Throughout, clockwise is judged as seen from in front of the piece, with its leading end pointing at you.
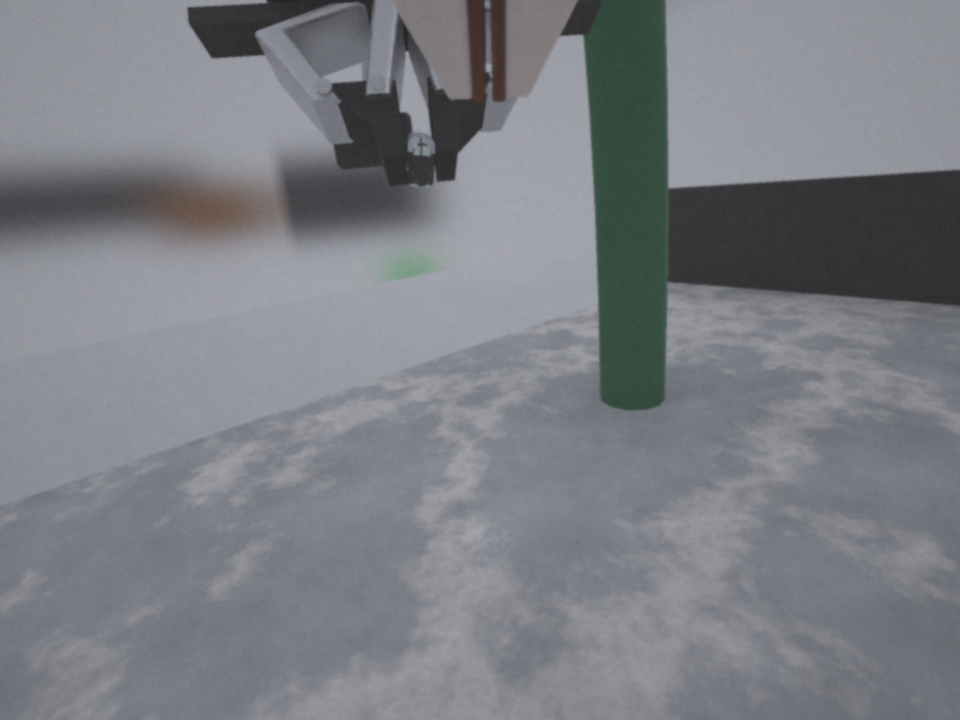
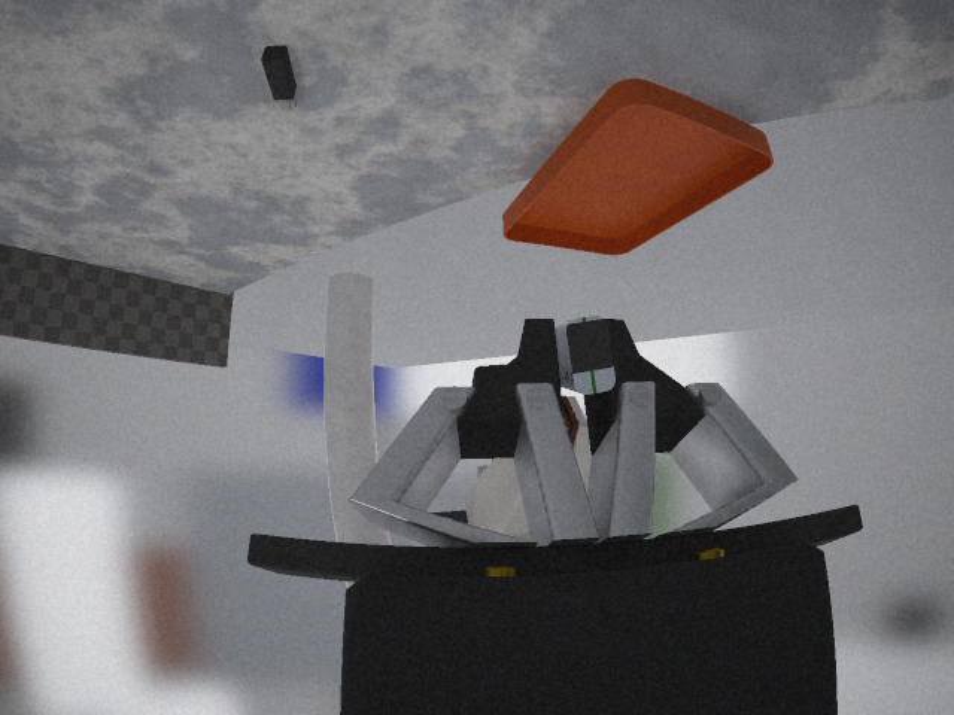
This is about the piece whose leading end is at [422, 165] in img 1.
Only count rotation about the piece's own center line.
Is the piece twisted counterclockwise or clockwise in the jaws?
clockwise
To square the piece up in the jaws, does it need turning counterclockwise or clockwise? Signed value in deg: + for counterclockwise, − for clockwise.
9
